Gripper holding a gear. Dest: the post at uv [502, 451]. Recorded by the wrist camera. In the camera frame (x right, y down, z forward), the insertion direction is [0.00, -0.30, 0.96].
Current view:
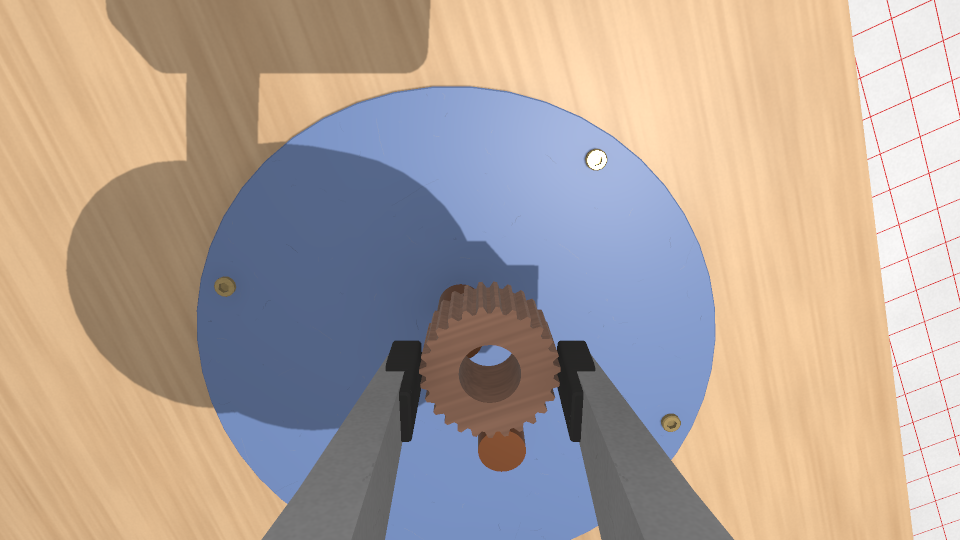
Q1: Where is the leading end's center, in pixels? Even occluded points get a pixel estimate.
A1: (488, 340)
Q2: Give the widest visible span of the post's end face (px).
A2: 48 px
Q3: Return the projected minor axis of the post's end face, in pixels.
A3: 41 px
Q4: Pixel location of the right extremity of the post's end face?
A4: (526, 450)
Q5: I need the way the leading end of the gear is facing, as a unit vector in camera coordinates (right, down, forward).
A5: [0.00, -0.25, 0.97]
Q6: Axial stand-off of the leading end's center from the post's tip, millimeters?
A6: 2.1 mm
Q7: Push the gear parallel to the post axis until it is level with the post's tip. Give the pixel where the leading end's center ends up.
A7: (488, 337)
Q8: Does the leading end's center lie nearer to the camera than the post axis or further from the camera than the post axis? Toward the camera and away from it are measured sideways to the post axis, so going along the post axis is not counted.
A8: nearer
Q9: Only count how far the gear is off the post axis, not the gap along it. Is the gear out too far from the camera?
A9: No
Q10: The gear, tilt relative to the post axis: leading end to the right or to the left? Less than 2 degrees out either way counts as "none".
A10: none
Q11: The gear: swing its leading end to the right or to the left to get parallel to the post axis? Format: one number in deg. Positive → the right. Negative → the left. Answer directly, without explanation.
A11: 0
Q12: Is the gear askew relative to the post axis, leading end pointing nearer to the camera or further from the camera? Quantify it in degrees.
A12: further, 3 degrees
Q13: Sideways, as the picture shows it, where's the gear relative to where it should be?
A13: Too far left
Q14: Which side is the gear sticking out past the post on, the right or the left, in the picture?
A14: left
